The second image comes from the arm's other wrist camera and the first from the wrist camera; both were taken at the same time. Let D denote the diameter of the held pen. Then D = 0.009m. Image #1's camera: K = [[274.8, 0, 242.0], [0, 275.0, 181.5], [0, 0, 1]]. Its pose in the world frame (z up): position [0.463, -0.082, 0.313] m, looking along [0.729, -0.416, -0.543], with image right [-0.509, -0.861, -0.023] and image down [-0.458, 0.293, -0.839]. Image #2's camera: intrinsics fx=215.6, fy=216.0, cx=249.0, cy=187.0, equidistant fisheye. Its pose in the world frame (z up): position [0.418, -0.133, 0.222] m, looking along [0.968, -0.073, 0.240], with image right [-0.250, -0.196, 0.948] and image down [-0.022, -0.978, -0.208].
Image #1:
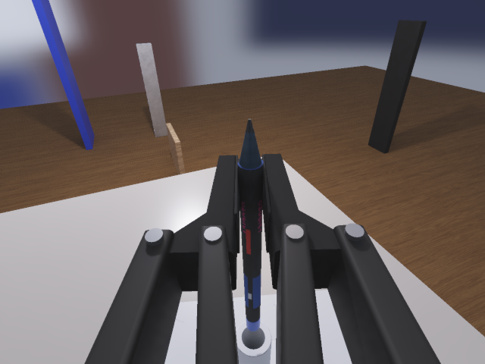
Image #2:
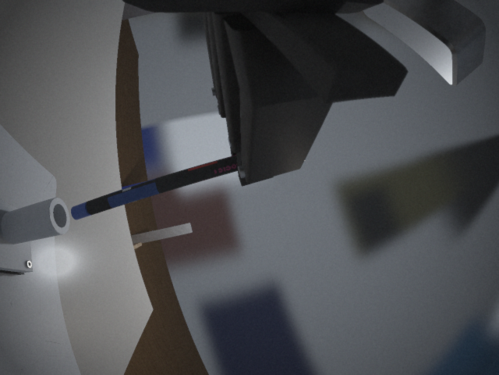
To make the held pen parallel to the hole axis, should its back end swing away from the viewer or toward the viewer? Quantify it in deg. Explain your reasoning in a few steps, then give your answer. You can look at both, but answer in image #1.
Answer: If it were straight, the held pen would be seen about 30° from end-on
It's seen about 22° from end-on
Its back end leans 30 - 22 = 8° toward the viewer, so its leading end points away from the viewer
So: Away, 8°
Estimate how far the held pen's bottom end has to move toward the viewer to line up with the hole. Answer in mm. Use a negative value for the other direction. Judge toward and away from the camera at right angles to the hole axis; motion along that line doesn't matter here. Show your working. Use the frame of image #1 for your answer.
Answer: Image #1: leading end at (253, 324), hole at (253, 337)
Image #2: leading end at (74, 213), hole at (60, 215)
Let g be the gap along the axis, d the offset away from image #1's camera, and s the offset to the right in image #1
s ≈ -0.1 mm
In image #1 it looks 6.9 mm out along the axis: 0.46 g + 0.89 d = 6.9
In image #2 it looks 10.2 mm out along the axis: 0.8 g + 0.51 d - 0.32 s = 10.2
Solving: g = 11.6 mm, d = 1.8 mm
So: 1.8
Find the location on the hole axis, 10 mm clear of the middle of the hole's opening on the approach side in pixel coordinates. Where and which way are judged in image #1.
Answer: (253, 328)
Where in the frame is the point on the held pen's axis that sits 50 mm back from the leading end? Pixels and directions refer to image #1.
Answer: (252, 284)
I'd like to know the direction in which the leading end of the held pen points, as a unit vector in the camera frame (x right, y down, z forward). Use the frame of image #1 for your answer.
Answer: [0.03, 0.76, 0.64]
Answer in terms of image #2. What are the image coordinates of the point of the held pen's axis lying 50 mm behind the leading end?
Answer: (136, 192)
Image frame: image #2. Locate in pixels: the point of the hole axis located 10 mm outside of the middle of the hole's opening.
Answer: (70, 213)
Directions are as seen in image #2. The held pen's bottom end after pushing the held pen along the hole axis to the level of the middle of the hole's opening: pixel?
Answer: (61, 216)
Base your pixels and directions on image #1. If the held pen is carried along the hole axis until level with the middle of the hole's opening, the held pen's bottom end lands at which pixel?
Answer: (253, 334)
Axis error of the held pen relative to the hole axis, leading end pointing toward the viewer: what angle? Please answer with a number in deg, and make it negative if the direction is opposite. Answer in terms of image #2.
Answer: -6
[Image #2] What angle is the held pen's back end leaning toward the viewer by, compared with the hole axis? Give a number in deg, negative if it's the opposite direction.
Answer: 6
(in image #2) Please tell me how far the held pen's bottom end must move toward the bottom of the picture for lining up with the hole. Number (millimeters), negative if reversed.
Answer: -0.8
